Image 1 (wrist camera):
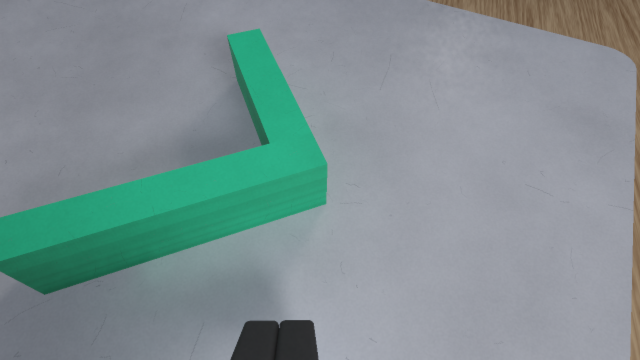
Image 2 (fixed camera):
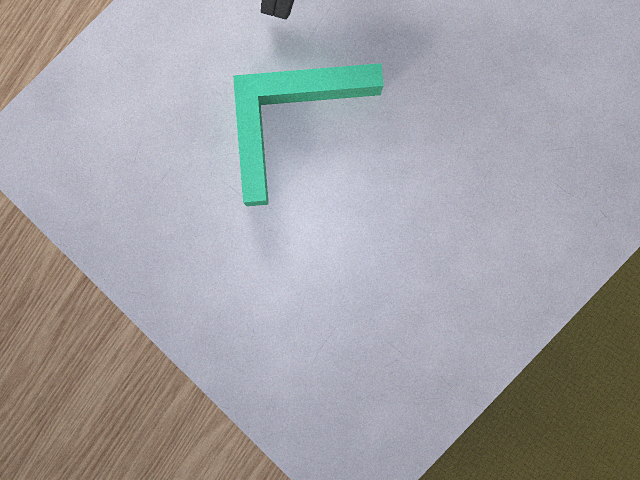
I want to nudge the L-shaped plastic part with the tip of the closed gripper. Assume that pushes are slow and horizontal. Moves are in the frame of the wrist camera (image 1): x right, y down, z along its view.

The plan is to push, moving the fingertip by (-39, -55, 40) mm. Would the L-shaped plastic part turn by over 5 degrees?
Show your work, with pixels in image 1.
The push goes from (280, 342) to (190, 149).
In image 1, it goes mostly up.
The center of mass is at (223, 158).
The push's line passes left of the center of mass.
Pushing up, left of the center of mass, turns it clockwise.
Answer: Yes.

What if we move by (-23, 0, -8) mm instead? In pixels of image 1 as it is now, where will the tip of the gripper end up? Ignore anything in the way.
(184, 357)
